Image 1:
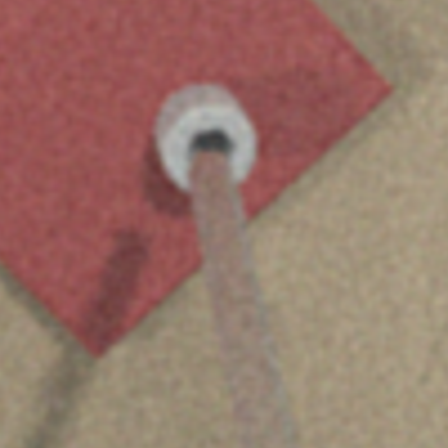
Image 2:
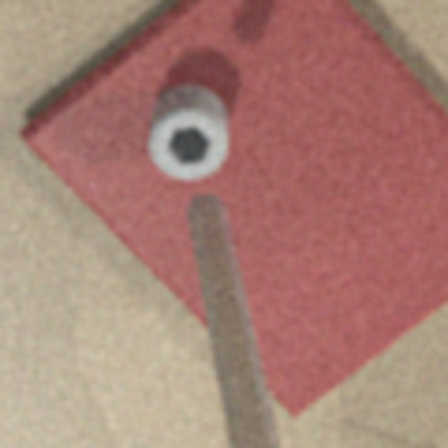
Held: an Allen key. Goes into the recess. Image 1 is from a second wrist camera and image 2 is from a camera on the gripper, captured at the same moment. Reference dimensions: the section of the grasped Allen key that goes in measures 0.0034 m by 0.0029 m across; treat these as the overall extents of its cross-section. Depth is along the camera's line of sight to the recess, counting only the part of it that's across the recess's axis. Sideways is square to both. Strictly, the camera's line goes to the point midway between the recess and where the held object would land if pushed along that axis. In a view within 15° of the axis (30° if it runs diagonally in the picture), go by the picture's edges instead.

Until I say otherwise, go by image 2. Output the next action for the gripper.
Tilt the Allen key's rear end 4 degrees left and 4 degrees away from the camera, pivoting on its leading end. Turn it 6 degrees counterclockwise, as seen from its rear end. Shift the Allen key 1 mm left and 2 mm towards the camera. Then guide it straight in.
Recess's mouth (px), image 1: (210, 151)
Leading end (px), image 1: (209, 170)
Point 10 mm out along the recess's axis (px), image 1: (233, 202)
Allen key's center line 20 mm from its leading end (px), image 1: (238, 308)
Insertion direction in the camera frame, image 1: [-0.19, -0.14, 0.97]
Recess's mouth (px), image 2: (188, 145)
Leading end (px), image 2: (206, 208)
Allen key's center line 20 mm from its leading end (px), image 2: (229, 322)
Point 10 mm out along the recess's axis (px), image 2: (189, 200)
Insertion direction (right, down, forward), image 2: [-0.05, -0.27, 0.96]
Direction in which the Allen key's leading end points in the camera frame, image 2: [-0.12, -0.20, 0.97]
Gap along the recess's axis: 8 mm
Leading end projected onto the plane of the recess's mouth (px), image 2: (204, 163)
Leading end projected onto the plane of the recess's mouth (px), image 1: (192, 130)
